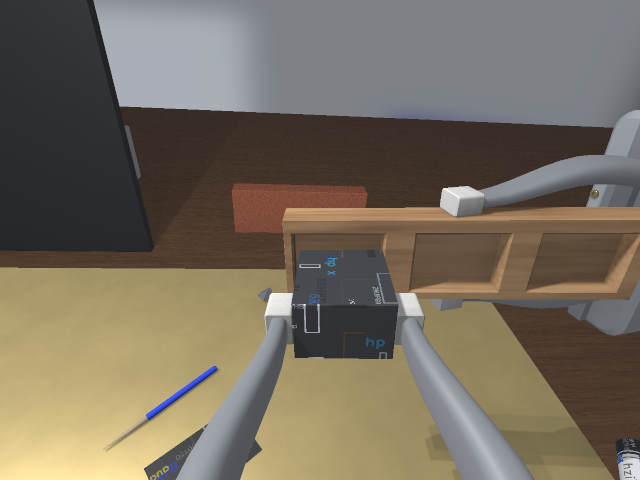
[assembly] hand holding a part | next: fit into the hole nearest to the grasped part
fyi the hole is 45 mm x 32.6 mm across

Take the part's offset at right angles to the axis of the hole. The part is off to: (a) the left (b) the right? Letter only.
b
